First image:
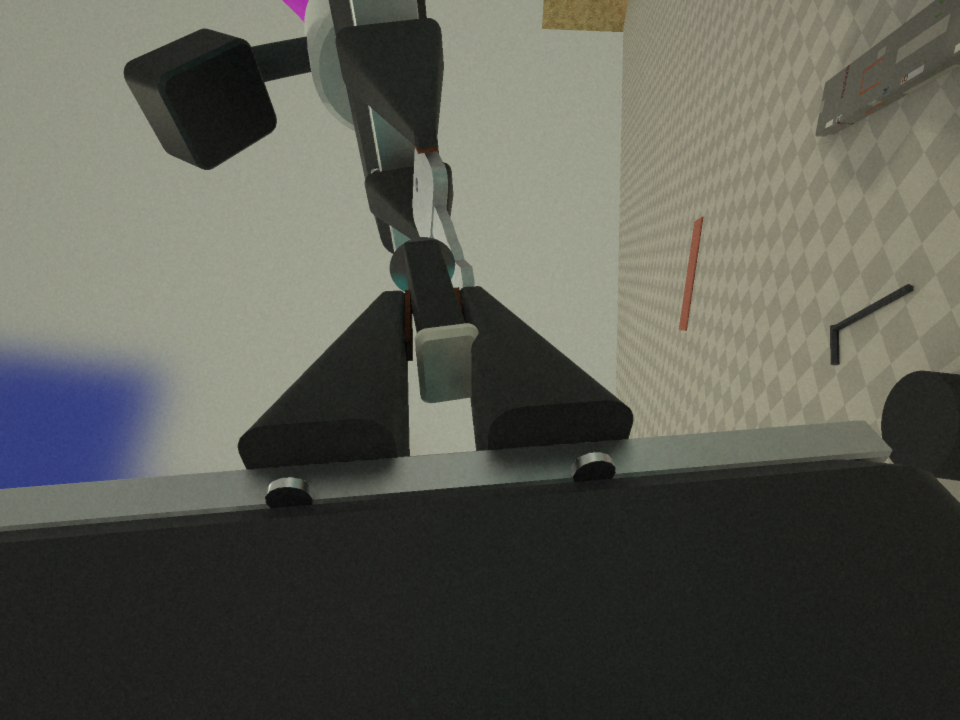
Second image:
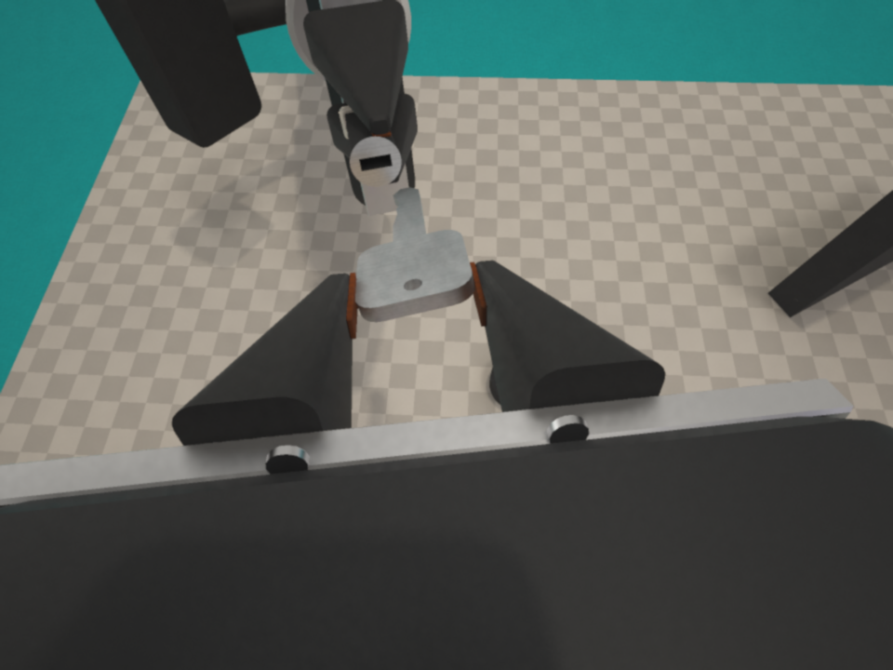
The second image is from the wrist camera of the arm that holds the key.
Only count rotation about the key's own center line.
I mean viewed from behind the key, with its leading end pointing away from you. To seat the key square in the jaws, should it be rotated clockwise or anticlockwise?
clockwise
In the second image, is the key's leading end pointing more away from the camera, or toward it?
away
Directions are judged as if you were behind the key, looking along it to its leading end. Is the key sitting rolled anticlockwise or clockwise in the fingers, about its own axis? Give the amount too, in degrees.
anticlockwise, 9°
